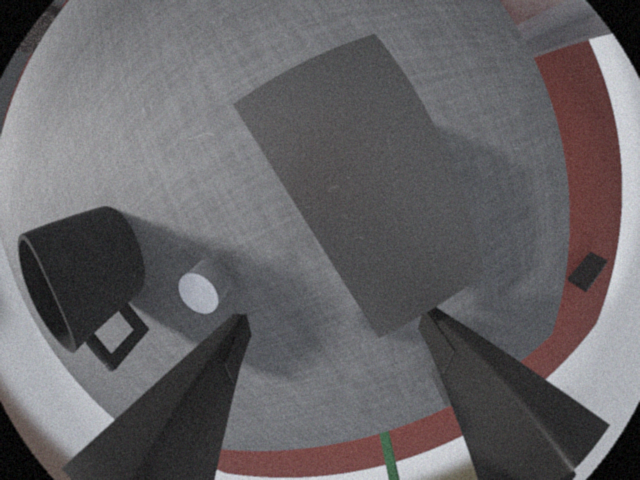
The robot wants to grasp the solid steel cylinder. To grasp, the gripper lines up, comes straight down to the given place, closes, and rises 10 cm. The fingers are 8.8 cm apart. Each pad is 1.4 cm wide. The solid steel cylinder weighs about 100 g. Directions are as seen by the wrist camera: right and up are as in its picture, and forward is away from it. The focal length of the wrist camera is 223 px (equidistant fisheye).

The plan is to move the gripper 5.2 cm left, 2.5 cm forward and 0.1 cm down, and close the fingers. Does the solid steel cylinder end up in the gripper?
No

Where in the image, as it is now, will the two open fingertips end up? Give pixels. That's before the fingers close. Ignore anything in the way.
(190, 304) and (320, 309)
